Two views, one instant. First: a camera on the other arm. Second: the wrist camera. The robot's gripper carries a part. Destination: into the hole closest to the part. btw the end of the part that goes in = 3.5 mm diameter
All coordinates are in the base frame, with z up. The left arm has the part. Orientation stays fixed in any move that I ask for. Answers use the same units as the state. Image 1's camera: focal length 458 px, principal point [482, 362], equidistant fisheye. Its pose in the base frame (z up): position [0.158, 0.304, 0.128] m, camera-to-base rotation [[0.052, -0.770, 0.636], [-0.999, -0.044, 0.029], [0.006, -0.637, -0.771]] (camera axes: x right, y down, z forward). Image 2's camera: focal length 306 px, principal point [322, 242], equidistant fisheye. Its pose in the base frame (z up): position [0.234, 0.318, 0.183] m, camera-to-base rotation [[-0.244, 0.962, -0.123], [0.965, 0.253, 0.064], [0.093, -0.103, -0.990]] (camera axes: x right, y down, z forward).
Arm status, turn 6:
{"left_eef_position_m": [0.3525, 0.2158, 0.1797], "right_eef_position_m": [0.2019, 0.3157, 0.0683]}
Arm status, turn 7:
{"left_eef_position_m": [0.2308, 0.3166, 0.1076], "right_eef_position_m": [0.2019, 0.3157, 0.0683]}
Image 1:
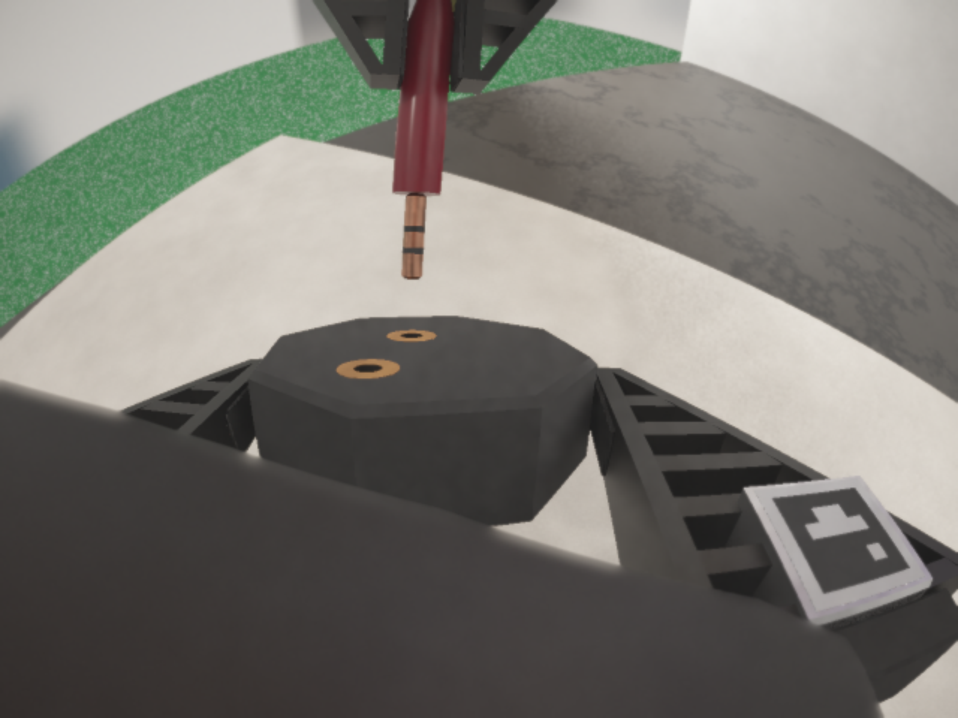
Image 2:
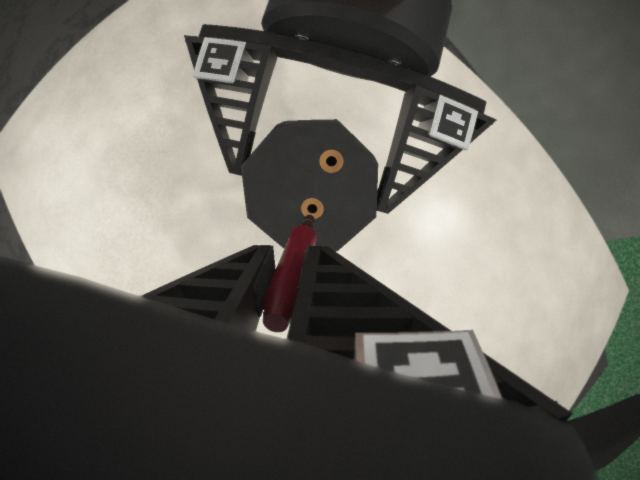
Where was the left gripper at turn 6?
[0.3525, 0.2158, 0.1797]
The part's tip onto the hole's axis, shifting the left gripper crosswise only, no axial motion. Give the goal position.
[0.2308, 0.3166, 0.1076]
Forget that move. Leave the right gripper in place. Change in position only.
[0.0000, 0.0000, 0.0000]
